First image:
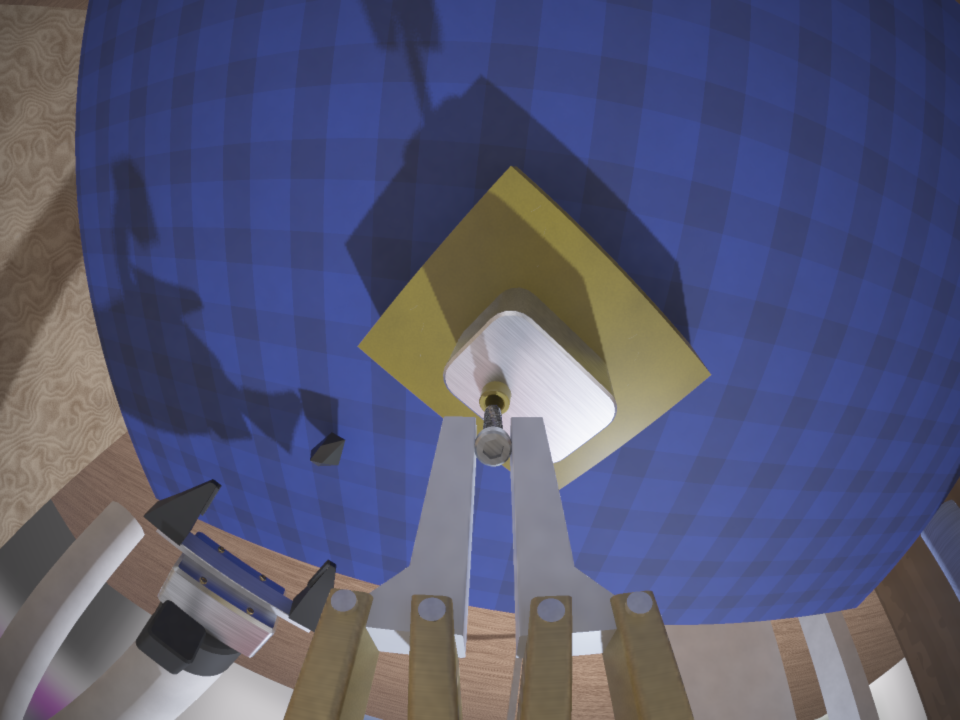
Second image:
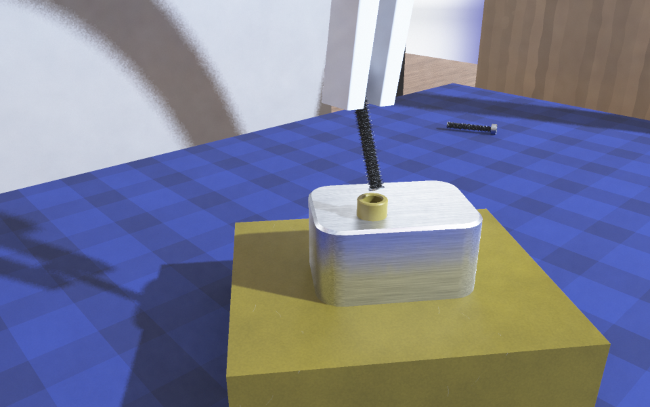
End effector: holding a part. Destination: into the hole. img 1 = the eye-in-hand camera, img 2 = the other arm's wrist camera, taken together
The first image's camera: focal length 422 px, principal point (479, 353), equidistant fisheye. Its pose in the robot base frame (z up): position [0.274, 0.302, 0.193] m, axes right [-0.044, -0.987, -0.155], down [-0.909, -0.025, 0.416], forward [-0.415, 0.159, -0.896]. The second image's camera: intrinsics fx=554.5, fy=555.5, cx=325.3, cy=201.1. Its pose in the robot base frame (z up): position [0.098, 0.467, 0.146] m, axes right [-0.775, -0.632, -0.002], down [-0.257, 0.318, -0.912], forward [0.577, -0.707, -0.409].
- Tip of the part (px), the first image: (492, 413)
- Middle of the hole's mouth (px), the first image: (494, 403)
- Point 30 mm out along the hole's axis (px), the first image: (481, 457)
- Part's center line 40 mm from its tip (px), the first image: (493, 445)
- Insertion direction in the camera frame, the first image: [0.15, -0.42, 0.90]
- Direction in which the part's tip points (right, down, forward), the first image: [0.03, -0.07, 1.00]
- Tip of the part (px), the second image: (376, 189)
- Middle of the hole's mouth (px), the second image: (372, 198)
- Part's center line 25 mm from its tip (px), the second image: (362, 117)
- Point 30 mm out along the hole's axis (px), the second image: (375, 114)
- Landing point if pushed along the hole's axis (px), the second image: (376, 199)
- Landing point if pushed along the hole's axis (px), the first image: (494, 407)
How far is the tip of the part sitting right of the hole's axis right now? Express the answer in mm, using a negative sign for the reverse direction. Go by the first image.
0
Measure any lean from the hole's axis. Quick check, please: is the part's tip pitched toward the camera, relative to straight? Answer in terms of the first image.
No
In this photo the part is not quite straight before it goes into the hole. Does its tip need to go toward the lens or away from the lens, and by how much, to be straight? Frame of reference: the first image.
Toward the lens, 22°
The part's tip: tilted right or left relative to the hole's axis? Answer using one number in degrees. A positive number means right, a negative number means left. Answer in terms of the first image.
-3
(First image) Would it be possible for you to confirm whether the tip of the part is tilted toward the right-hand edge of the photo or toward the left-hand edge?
It is tilted toward the left-hand edge.
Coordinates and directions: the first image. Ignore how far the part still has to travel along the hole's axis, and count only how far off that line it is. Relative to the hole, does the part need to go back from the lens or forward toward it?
Forward toward the lens, 2 mm.
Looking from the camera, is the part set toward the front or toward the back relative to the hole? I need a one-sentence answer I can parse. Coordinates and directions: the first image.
It is set toward the back.
